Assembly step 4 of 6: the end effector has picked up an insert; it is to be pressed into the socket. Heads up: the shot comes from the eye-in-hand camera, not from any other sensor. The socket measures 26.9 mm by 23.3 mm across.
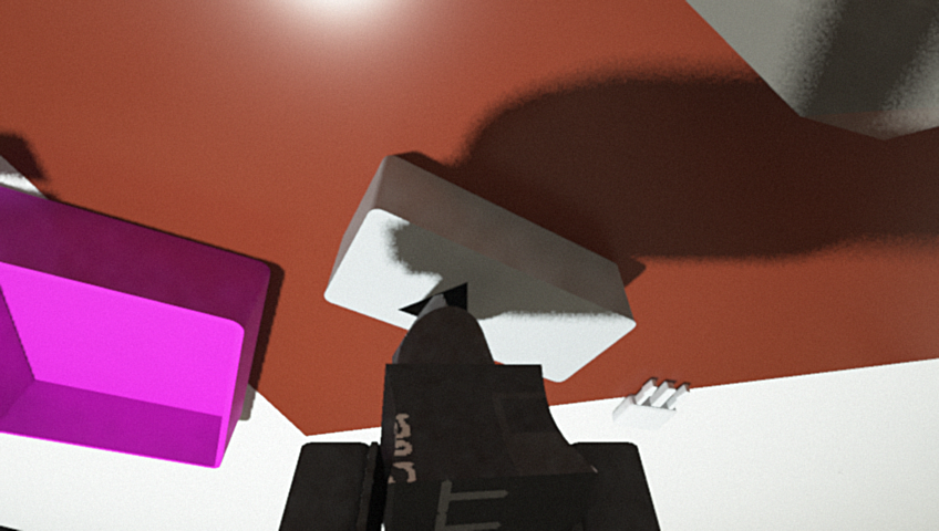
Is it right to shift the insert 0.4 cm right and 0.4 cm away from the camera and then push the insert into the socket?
No. Tilt the insert's tail end 8.9° left and 19.4° away from the camera, pivoting on its tip. Turn it 20.9° clockwise, as seen from its tail end. Then make that move, and slide it straight in.
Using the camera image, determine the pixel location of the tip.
(431, 314)
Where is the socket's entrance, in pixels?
(444, 310)
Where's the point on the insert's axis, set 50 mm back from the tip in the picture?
(455, 433)
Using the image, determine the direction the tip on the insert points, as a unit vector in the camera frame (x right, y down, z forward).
[-0.18, -0.42, 0.89]
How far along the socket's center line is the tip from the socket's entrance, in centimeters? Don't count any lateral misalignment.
0.5 cm
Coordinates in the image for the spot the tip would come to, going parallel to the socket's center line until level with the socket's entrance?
(432, 301)
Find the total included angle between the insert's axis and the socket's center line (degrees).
21.3°
